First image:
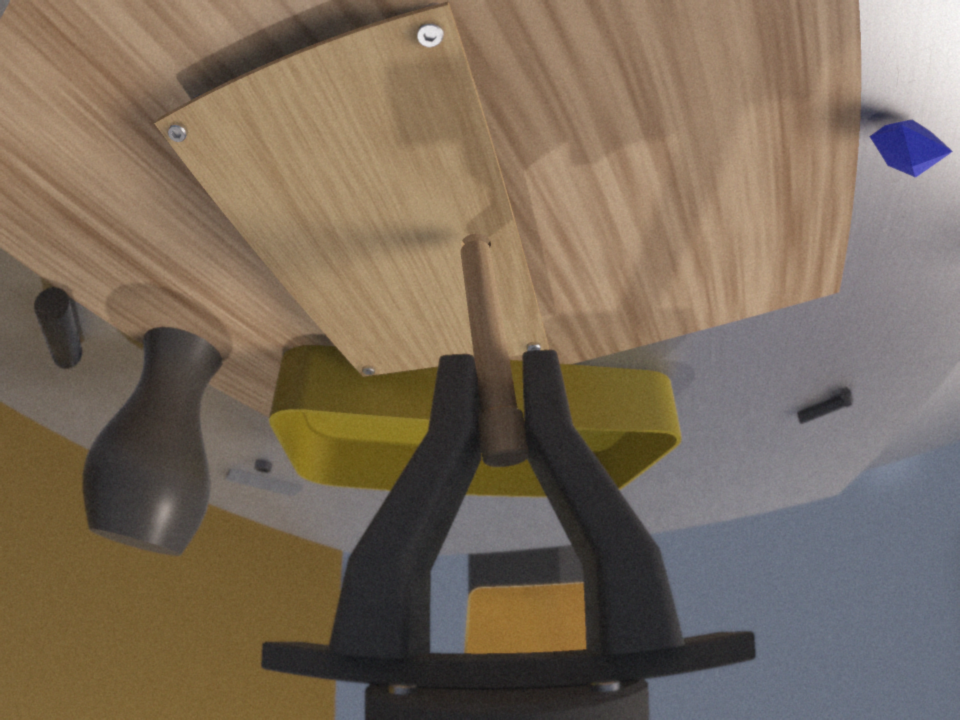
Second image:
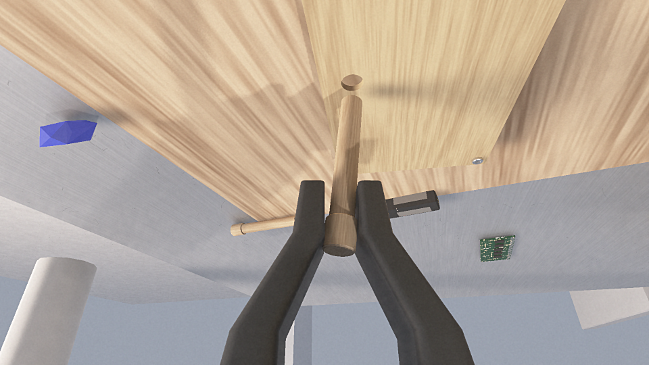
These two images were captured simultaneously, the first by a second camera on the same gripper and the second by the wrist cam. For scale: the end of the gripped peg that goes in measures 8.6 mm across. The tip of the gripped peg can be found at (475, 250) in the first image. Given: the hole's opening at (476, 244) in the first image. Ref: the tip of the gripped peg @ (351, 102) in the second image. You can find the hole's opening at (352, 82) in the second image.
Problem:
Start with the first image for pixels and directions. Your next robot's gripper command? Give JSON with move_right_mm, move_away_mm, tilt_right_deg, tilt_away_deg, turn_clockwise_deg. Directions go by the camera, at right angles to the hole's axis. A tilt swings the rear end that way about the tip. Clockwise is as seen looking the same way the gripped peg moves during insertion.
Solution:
{"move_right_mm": 0.3, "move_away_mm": 4.2, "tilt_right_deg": -6, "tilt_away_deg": -1, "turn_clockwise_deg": 0}
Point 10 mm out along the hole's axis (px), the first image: (476, 268)
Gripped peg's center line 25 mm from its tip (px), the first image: (485, 321)
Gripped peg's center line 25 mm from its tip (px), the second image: (347, 153)
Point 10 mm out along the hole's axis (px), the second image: (353, 101)
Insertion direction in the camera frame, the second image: [0.00, -0.87, 0.48]
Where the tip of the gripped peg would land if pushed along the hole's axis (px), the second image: (351, 90)
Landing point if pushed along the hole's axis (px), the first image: (475, 234)
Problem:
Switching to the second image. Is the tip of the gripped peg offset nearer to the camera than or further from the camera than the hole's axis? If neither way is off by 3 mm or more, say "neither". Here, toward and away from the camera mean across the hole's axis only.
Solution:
Further
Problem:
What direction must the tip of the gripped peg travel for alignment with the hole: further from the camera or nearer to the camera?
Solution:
Nearer
